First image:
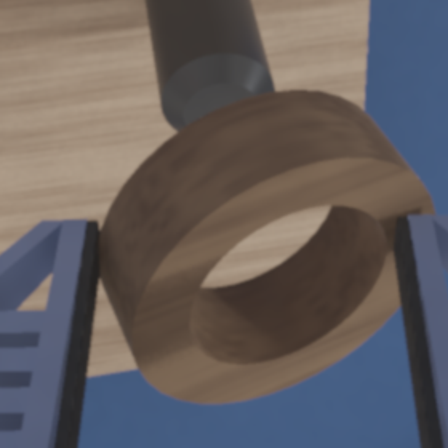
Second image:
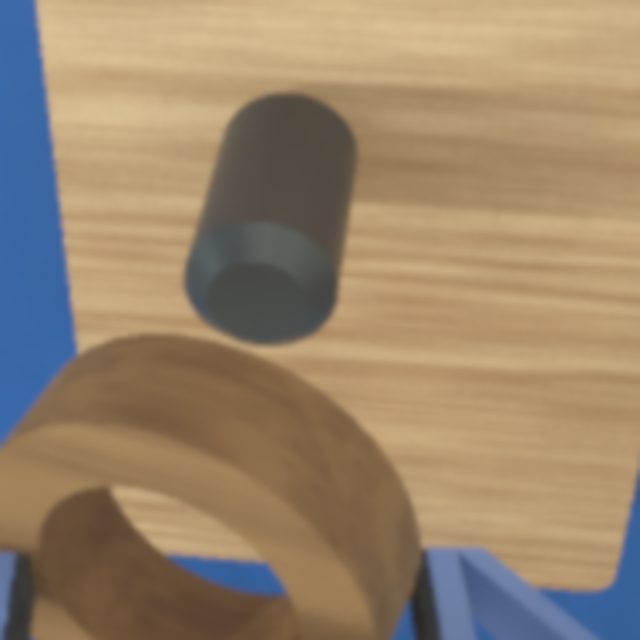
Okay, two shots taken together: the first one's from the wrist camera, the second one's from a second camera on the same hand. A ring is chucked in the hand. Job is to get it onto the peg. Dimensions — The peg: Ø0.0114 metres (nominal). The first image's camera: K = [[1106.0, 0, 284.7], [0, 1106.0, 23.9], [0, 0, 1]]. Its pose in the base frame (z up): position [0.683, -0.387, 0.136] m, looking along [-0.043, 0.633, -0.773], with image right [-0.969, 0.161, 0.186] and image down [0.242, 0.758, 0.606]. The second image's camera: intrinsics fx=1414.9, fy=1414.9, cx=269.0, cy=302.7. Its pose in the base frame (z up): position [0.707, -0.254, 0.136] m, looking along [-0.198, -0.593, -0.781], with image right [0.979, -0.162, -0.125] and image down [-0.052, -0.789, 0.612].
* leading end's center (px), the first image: [246, 213]
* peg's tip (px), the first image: [221, 112]
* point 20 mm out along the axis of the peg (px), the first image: [255, 273]
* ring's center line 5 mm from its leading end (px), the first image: [272, 255]
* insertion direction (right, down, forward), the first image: [-0.19, -0.61, 0.77]
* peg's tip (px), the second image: [256, 303]
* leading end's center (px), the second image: [223, 497]
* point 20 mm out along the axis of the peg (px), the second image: [212, 507]
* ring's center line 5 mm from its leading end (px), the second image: [191, 552]
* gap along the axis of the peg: 16.1 mm
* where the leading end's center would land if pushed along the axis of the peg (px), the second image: [257, 337]
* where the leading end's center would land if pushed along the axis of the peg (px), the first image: [219, 87]
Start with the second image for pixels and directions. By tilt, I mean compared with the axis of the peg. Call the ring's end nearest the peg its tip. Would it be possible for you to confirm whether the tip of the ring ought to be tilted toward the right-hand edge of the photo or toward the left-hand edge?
It ought to be tilted toward the left-hand edge.
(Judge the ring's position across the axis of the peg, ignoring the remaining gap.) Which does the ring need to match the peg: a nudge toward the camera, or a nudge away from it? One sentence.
It needs a nudge toward the camera.
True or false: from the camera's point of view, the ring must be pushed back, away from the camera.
False
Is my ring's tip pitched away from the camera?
No.
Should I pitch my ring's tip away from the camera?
Yes.
